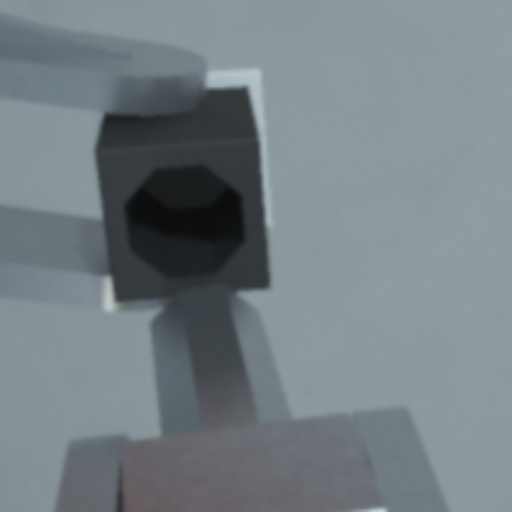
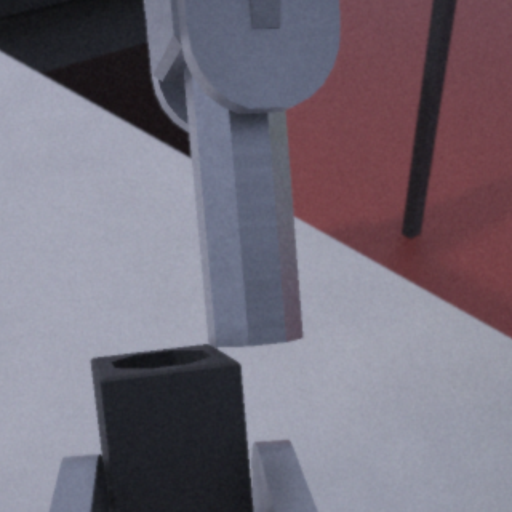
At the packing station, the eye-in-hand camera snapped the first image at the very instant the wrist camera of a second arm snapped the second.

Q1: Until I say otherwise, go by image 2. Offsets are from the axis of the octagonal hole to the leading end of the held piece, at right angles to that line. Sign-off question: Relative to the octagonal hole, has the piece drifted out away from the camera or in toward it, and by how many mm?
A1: Out away from the camera, 3.3 mm
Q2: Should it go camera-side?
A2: Yes.
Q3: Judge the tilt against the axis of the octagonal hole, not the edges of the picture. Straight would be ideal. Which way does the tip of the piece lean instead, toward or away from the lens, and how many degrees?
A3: Toward the lens, 4°
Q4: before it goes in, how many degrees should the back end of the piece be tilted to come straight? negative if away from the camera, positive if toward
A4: +4°
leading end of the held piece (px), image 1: (206,336)
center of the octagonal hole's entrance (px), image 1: (185,222)
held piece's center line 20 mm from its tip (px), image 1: (225,431)
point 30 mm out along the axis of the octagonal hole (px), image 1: (185,349)
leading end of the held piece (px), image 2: (255,341)
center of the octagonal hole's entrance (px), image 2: (160,359)
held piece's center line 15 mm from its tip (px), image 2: (245,220)
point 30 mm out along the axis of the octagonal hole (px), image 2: (133,99)
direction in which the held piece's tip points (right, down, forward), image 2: [0.09, 0.99, 0.12]
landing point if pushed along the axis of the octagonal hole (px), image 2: (255,346)
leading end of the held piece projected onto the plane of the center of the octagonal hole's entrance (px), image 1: (206,334)
